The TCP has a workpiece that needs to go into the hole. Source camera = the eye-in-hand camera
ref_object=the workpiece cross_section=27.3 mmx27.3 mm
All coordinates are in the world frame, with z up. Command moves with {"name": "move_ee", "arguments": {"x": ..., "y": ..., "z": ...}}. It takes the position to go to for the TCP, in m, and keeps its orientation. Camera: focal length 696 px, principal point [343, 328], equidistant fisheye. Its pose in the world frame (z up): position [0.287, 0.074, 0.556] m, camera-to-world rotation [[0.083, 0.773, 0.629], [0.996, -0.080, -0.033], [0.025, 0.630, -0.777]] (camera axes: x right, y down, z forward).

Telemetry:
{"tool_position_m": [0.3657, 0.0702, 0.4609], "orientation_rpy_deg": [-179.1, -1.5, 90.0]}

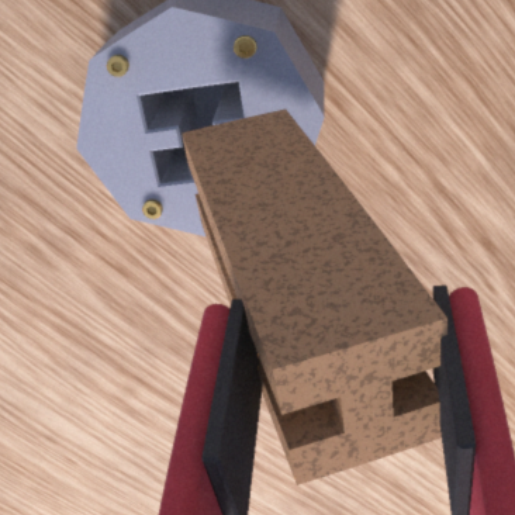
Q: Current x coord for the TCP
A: 0.3657
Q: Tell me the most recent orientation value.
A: [-179.1, -1.5, 90.0]
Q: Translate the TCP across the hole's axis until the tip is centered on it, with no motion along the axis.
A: {"name": "move_ee", "arguments": {"x": 0.3632, "y": 0.0551, "z": 0.4609}}
